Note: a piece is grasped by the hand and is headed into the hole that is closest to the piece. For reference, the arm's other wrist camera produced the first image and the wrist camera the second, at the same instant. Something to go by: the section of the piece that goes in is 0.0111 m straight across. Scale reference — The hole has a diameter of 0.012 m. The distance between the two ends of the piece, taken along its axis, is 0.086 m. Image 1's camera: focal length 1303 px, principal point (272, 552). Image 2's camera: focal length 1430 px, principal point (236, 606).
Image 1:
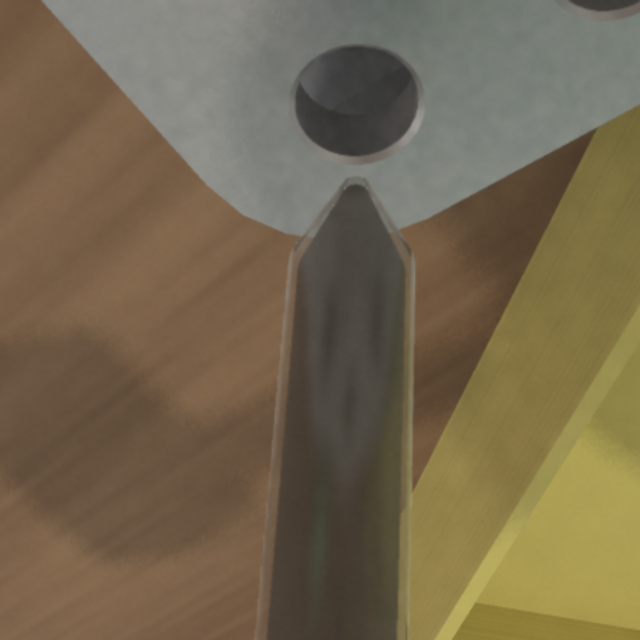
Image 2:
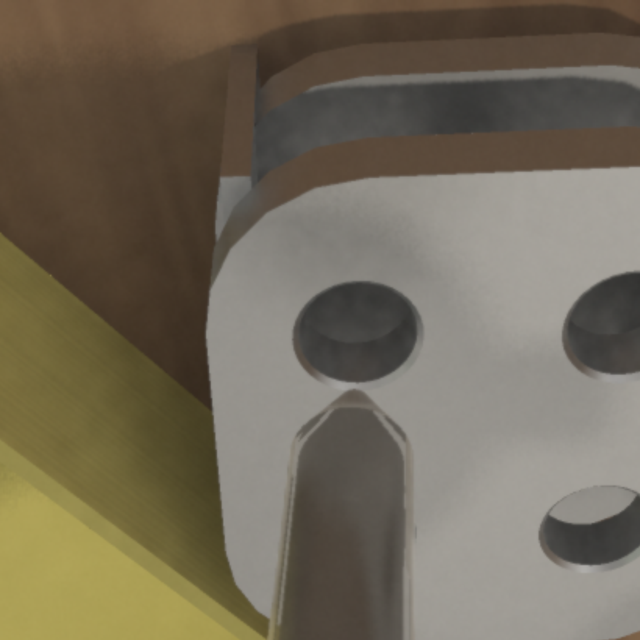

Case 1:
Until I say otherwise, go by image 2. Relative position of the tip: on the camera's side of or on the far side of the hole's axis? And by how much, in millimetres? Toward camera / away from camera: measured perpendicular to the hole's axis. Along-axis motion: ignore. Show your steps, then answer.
Image 2: tip at (354, 401), hole at (357, 337)
Image 1: tip at (356, 188), hole at (356, 107)
Let g be the gap along the axis, d the offset away from image 2's camera, and s the offset to the right in image 2
s ≈ -0.6 mm
In image 2 it looks 5.9 mm out along the axis: 0.56 g + 0.83 d = 5.9
In image 1 it looks 7.0 mm out along the axis: 0.55 g - 0.46 d - 0.7 s = 7.0
Solving: g = 11.4 mm, d = -0.6 mm
So: camera's side, 0.6 mm
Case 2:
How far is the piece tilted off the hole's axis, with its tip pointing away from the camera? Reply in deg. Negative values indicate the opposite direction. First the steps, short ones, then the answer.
If it were straight, the piece would be seen about 37° from end-on
It's seen about 31° from end-on
Its back end leans 37 - 31 = 6° towards the camera, so its tip points away from the camera
So: 6
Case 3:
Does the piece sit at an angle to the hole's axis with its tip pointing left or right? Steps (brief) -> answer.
Tip at (354, 401)
30 mm back along its center line: (343, 603)
If it were straight, that would be at (363, 629)
The difference has a component of 19.2 px left
At about 12.71 px/mm, that's 19.2 / 12.71 = 1.5 mm
Its back end leans asin(1.5 / 30) = 3° that way, so its tip points right
So: right
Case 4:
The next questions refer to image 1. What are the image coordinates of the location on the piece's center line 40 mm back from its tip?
(336, 557)
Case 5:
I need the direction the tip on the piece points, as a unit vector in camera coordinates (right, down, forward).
[0.07, -0.84, 0.53]
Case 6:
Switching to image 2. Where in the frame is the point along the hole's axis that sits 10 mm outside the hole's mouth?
(360, 397)
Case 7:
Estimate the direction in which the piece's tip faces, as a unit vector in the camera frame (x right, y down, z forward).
[0.09, -0.64, 0.77]
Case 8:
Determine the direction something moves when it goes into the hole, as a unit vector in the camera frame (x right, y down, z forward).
[0.03, -0.71, 0.71]
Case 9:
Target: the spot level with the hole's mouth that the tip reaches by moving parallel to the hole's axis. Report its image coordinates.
(351, 332)
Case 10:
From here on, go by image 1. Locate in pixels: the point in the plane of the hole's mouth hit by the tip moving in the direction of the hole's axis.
(354, 115)
